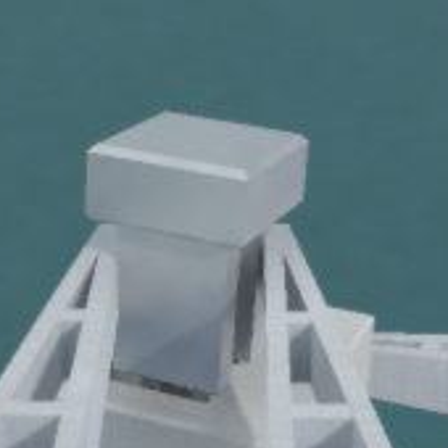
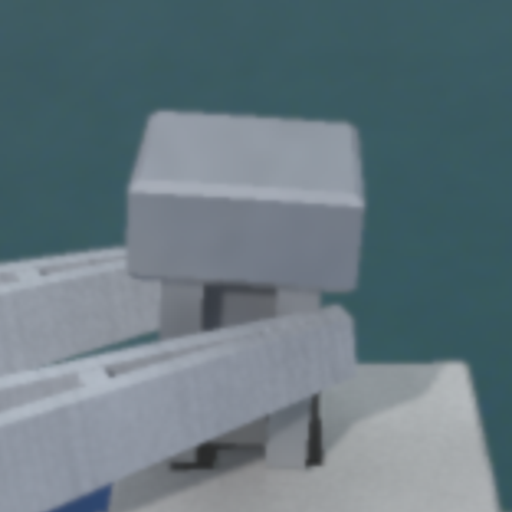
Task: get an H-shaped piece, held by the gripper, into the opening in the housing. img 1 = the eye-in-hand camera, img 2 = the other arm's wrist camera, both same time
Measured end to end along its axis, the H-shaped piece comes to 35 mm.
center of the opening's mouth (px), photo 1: (175, 361)
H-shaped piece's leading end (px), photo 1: (188, 362)
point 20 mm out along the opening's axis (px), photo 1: (176, 242)
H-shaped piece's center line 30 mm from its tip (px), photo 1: (200, 169)
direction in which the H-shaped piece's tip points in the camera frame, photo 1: [-0.07, 0.92, 0.38]
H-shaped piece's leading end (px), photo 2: (232, 429)
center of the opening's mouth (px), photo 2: (248, 429)
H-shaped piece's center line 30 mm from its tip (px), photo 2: (248, 188)
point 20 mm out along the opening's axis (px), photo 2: (242, 274)
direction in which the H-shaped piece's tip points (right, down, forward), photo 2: [-0.10, 0.81, 0.57]
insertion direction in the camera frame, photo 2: [0.00, 0.82, 0.58]
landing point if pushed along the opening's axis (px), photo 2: (233, 441)
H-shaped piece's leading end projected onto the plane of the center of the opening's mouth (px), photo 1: (188, 371)
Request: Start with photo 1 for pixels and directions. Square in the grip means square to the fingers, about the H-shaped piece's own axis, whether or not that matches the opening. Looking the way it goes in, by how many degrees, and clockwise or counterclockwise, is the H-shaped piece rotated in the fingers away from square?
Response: It's rotated 22° clockwise away from square.
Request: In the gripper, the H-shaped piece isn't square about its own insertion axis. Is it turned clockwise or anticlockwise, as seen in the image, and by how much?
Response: clockwise, 22°
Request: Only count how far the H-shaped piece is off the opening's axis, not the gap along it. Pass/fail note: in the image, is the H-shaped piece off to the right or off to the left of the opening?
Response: Off to the right
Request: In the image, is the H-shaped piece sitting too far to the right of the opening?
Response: Yes
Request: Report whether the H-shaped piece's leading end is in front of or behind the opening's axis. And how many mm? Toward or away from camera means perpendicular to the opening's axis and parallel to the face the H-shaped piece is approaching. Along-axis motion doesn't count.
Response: in front, 2.7 mm
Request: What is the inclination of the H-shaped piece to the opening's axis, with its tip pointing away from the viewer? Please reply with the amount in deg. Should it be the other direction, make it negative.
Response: -5
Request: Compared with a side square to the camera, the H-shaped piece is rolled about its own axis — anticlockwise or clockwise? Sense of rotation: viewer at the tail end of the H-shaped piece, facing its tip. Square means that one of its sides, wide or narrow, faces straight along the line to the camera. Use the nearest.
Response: clockwise
